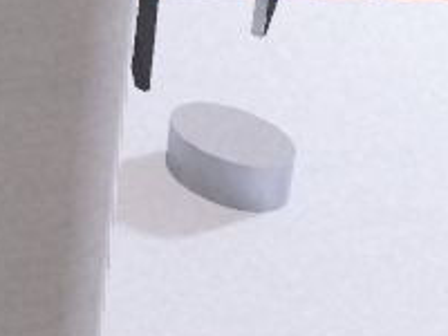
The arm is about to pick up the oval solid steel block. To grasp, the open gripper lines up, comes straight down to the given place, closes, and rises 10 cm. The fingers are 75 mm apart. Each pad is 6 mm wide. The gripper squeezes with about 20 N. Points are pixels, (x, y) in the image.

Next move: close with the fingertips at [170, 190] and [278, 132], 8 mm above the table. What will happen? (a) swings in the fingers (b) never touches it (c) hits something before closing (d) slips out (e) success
e
